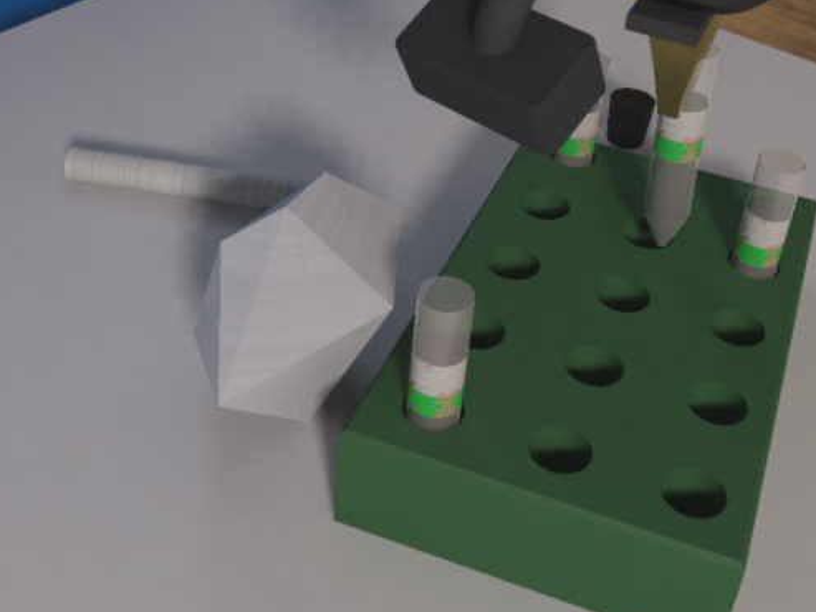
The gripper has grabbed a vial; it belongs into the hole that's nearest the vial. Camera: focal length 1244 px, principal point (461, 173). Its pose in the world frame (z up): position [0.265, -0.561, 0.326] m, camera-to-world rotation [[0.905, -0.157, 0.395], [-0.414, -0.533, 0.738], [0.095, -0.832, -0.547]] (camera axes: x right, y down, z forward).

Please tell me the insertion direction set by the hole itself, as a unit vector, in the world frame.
[0.00, 0.00, -1.00]

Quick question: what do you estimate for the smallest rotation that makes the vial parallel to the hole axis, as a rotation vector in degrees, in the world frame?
[1, 2, 0]

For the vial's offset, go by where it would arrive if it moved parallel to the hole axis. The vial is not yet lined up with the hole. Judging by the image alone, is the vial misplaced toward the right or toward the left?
Toward the right

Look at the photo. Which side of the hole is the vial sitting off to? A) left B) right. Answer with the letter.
B

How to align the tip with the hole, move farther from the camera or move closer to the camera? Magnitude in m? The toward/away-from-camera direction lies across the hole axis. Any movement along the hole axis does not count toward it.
0.0070 m farther

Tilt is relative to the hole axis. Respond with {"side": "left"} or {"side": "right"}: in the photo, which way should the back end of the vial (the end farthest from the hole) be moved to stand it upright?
{"side": "right"}

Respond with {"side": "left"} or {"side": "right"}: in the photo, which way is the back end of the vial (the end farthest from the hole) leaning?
{"side": "left"}
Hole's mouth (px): (647, 233)
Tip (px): (660, 243)
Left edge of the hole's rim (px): (621, 227)
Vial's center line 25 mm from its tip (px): (669, 190)
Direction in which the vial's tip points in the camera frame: [-0.05, 0.84, 0.55]
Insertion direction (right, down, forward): [-0.09, 0.83, 0.55]
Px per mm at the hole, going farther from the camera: 1.4
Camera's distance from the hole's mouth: 50.3 cm
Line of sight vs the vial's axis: 55°
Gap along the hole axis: 0.0016 m
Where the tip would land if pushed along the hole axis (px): (660, 246)
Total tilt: 3°
